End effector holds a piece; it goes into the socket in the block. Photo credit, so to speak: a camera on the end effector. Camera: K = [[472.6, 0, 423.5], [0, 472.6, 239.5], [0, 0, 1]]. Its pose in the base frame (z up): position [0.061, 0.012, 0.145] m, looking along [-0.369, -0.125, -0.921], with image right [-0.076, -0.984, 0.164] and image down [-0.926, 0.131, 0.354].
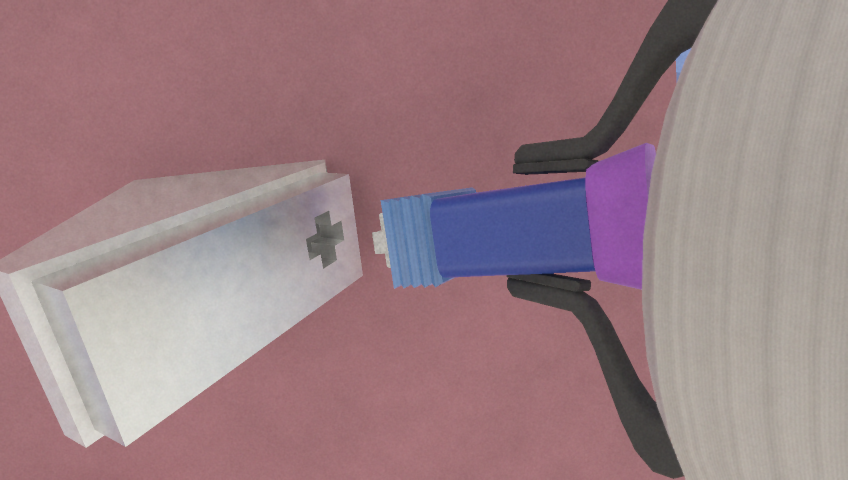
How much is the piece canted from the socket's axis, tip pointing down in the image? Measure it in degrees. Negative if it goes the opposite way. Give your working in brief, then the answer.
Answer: Tip at (388, 239)
50 mm back along its center line: (587, 220)
If it were straight, that would be at (588, 266)
The difference has a component of 44.9 px up in the image
At about 4.79 px/mm, that's 44.9 / 4.79 = 9.4 mm
Its rear end leans asin(9.4 / 50) = 11° that way, so its tip points down in the image
Answer: 11
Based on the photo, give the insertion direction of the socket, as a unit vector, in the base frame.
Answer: [0.00, 0.79, -0.62]
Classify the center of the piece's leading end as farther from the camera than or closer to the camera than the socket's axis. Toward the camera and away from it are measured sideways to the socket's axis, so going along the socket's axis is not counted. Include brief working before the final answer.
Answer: Tip at (388, 239), socket at (326, 239)
Gap along the axis ≈ 16.8 mm
Pushed straight in, it lands at (337, 232)
Its miss has a component of 10.3 px farther from the camera
Scale that way ≈ 2.35 px/mm
Offset = 10.3 / 2.35 = 4.4 mm
Answer: Farther
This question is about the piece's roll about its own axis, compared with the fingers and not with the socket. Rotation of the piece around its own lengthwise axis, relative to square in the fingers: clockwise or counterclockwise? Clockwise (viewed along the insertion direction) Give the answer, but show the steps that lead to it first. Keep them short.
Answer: Across its tip, its midline runs from (384, 213) to (392, 264)
Square in the fingers, that would run from (386, 213) to (390, 264)
So it's rolled about 7° counterclockwise
Answer: Counterclockwise
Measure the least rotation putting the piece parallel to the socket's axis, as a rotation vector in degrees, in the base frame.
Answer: [-2, -7, -9]
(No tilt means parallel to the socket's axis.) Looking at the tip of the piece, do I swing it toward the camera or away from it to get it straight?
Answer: Toward
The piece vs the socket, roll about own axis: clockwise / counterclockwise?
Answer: Clockwise
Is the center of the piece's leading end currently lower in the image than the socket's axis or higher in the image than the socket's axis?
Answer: Higher
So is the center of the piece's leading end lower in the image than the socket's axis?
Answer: No
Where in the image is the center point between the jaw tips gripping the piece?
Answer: (515, 221)
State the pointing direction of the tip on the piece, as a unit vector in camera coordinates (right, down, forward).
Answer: [-0.86, 0.08, 0.50]
